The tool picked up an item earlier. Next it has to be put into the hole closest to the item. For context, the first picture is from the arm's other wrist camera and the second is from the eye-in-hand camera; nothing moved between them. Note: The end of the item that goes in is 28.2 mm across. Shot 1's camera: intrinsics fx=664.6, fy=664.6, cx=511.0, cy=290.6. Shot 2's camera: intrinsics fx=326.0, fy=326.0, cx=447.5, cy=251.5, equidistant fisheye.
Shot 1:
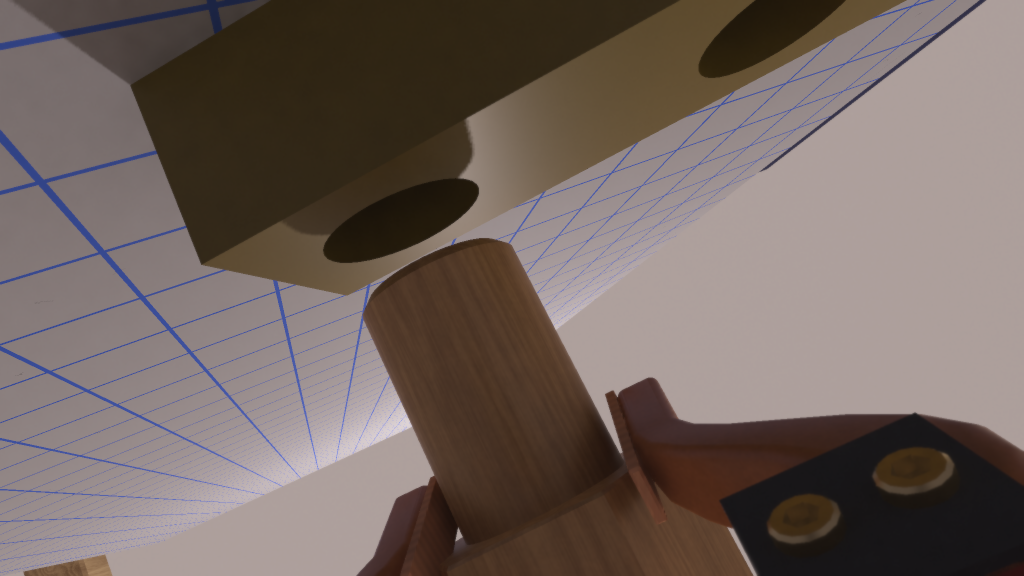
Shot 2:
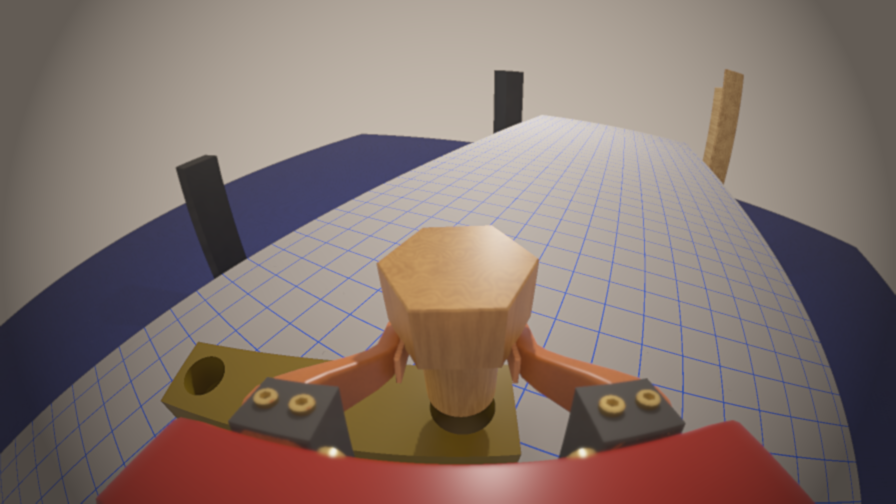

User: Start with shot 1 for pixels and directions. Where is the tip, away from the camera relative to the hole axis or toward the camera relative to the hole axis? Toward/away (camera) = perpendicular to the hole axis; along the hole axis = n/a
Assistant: away
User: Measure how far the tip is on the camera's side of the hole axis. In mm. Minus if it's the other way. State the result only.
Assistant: -1.7
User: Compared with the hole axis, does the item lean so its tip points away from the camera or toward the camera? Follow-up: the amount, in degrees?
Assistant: away, 2°
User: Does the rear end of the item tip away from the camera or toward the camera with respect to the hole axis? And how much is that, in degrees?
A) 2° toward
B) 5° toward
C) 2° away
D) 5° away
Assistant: A
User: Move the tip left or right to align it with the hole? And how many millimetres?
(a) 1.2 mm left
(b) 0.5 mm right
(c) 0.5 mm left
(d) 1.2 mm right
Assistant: a
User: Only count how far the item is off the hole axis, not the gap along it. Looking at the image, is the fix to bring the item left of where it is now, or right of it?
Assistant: The fix is to bring it left.
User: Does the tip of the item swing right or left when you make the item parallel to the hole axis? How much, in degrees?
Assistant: right, 1°
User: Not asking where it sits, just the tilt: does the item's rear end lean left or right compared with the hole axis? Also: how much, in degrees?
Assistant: right, 1°
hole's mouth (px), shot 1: (403, 223)
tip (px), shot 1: (435, 274)
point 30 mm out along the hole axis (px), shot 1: (476, 382)
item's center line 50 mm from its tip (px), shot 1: (569, 550)
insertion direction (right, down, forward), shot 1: [-0.43, -0.89, 0.17]
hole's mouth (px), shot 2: (462, 405)
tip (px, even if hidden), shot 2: (461, 389)
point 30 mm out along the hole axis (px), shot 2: (464, 363)
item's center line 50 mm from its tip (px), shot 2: (458, 300)
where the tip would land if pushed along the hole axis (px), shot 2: (460, 402)
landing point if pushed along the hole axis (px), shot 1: (411, 223)
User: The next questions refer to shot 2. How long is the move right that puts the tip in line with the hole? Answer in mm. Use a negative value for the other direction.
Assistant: 0.8
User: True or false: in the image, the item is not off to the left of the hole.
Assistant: False
